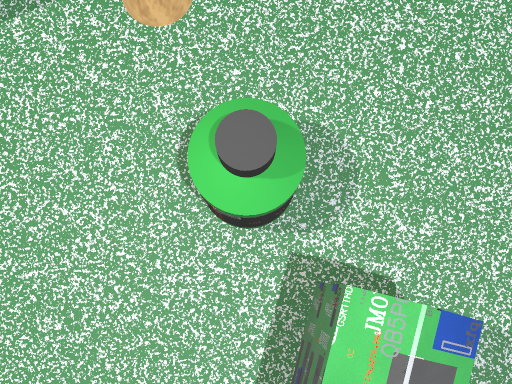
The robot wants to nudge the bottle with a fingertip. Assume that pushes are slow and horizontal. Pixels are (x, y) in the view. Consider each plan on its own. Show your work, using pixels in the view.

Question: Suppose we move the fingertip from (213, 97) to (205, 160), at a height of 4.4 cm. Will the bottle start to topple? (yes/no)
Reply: Center of mass: (247, 168)
The push is 4.4 cm up, and the edge of the base is 3.0 cm past the center of mass.
Tipping takes table friction over about 0.7, and most tables have less.
Answer: no

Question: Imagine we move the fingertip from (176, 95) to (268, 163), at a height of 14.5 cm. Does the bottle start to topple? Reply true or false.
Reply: Center of mass: (247, 168)
The push is 14.5 cm up, and the edge of the base is 3.0 cm past the center of mass.
Tipping takes table friction over about 0.2, and most tables have more.
Answer: true

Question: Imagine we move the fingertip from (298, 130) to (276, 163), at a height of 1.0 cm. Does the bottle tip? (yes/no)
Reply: Center of mass: (247, 168)
The push is 1.0 cm up, and the edge of the base is 3.0 cm past the center of mass.
Tipping takes table friction over about 3.0, and most tables have less.
Answer: no
